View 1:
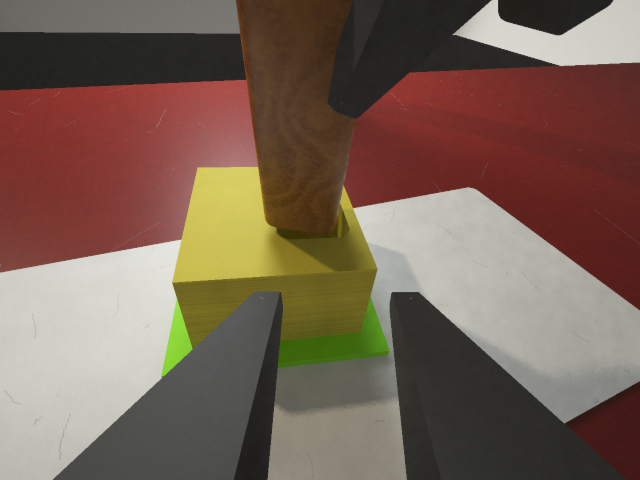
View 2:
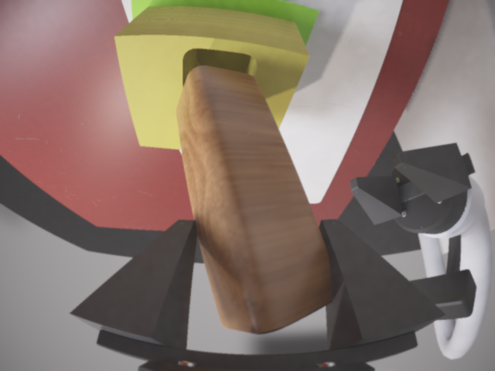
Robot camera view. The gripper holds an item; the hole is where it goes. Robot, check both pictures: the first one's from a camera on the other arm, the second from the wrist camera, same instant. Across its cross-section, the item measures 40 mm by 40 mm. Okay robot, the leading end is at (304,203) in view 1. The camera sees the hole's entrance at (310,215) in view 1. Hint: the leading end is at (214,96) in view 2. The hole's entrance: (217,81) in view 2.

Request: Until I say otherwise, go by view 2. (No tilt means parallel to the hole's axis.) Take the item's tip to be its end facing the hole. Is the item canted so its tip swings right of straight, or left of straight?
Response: Left
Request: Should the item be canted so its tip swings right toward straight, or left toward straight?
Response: Right
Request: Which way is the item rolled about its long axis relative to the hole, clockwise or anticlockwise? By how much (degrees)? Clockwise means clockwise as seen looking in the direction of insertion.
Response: clockwise, 16.3°
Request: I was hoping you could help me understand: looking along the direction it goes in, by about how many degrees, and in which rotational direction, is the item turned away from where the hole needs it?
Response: 16.3° clockwise
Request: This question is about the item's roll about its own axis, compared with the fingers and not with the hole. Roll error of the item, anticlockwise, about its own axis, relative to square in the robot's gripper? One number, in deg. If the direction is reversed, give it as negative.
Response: -30.3
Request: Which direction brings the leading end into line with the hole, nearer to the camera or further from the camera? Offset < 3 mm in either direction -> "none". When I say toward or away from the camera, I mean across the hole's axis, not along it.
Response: nearer
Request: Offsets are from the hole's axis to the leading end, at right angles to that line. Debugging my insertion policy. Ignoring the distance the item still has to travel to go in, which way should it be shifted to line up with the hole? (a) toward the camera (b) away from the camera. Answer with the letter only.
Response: a
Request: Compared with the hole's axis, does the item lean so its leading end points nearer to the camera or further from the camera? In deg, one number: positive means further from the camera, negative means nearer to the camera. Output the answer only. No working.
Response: -2.4
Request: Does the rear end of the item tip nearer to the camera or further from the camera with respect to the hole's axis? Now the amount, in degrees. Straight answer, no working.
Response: further, 2.4°
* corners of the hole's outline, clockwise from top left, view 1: (273,197), (337,195), (352,236), (278,240)
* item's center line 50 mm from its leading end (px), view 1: (306,135)
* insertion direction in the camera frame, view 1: [-0.08, 0.76, 0.65]
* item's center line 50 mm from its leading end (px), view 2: (236,170)
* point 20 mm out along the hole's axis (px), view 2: (213,102)
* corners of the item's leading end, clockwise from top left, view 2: (193,64), (258,77), (231,120), (174,116)
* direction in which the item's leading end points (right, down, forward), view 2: [-0.27, -0.89, 0.37]
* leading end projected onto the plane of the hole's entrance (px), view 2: (216,86)
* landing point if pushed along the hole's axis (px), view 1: (303,216)
